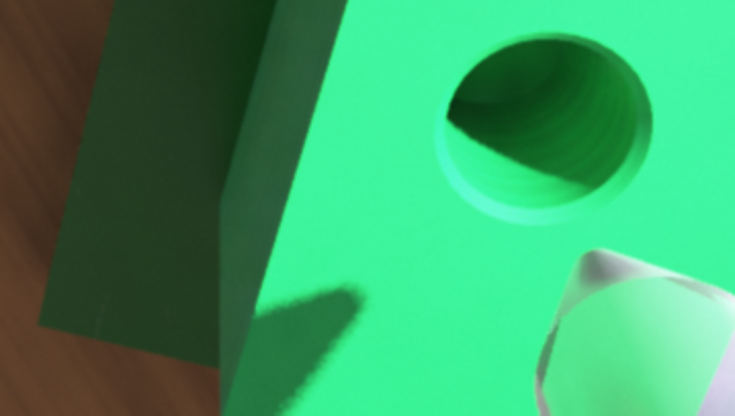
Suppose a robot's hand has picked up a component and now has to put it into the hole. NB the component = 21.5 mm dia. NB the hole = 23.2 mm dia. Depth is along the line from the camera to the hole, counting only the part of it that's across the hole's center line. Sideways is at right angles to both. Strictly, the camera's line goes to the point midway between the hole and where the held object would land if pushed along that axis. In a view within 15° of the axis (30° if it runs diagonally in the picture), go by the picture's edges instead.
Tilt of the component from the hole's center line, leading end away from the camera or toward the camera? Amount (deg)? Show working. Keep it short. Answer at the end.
If it were straight, the component would be seen about 35° from end-on
It's seen about 33° from end-on
Its rear end leans 35 - 33 = 2° toward the camera, so its leading end points away from the camera
So: 2° away
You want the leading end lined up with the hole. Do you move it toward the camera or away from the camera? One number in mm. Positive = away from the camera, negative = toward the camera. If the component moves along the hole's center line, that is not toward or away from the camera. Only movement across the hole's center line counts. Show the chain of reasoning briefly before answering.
Leading end at x=598, y=271, hole at x=542, y=130
Gap along the axis ≈ 24.8 mm
Pushed straight in, it lands at x=541, y=159
Its miss has a component of 25.5 px away from the camera
Scale that way ≈ 7.37 px/mm
Offset = 25.5 / 7.37 = 3.5 mm
So: -3.5
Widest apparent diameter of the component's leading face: 53 px
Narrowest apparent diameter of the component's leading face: 46 px
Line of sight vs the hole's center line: 29°
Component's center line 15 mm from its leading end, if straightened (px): x=643, y=361
